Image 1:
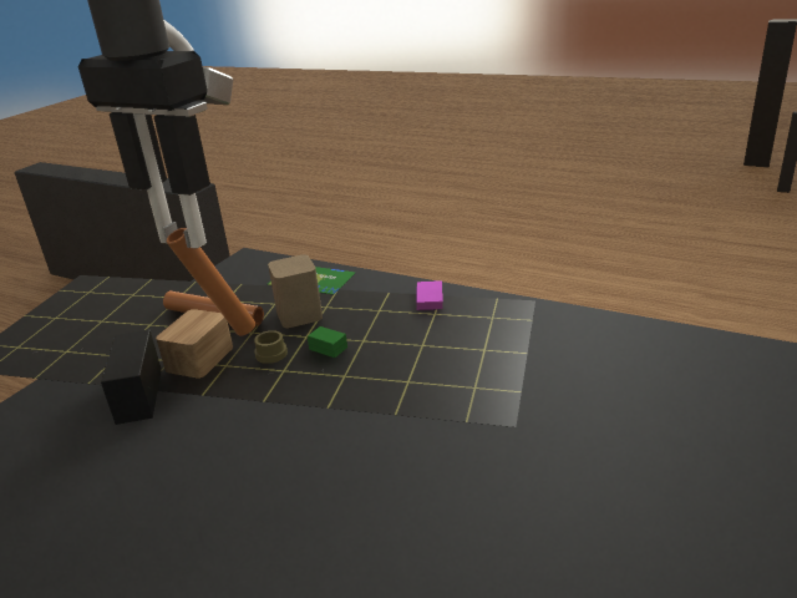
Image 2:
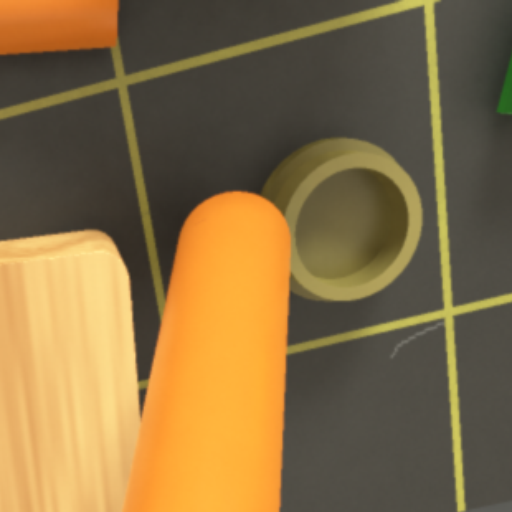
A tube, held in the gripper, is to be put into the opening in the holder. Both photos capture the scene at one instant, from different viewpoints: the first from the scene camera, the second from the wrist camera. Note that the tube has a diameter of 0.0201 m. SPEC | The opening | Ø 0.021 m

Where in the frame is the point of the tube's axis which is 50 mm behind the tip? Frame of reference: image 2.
[215, 397]

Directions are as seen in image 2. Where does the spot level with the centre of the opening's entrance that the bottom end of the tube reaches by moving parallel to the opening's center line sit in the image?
[227, 242]

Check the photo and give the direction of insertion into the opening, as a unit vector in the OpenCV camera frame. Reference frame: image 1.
[0.07, 0.87, 0.48]

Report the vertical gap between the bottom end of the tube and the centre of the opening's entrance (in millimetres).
8 mm

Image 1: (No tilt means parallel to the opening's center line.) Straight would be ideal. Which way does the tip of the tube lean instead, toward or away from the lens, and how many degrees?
Away from the lens, 7°

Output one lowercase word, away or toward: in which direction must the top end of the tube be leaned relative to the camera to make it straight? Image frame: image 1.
away

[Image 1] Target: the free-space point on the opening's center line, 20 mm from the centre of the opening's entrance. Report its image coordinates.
[264, 319]

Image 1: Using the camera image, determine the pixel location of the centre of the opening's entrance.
[268, 338]

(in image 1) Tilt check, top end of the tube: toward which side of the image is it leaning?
Left

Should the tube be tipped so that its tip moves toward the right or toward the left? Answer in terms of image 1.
Its tip should move toward the left.

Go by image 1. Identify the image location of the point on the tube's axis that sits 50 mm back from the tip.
[217, 290]

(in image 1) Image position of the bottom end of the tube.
[246, 327]

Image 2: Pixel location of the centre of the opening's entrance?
[351, 228]

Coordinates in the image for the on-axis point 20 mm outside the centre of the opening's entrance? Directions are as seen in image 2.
[382, 241]

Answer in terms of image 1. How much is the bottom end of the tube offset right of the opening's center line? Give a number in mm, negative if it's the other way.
-18

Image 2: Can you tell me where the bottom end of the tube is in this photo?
[233, 247]

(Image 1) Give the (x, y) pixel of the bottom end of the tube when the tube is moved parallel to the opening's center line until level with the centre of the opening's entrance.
[247, 334]

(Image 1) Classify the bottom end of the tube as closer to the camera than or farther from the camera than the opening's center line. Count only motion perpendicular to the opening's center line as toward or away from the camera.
farther

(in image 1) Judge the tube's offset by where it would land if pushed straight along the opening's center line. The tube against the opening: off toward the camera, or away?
away

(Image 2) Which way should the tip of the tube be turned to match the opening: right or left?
Left

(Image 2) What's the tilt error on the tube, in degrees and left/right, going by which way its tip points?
10° right

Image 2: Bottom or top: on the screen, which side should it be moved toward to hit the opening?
top

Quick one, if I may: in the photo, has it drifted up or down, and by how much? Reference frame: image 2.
Down, 2 mm
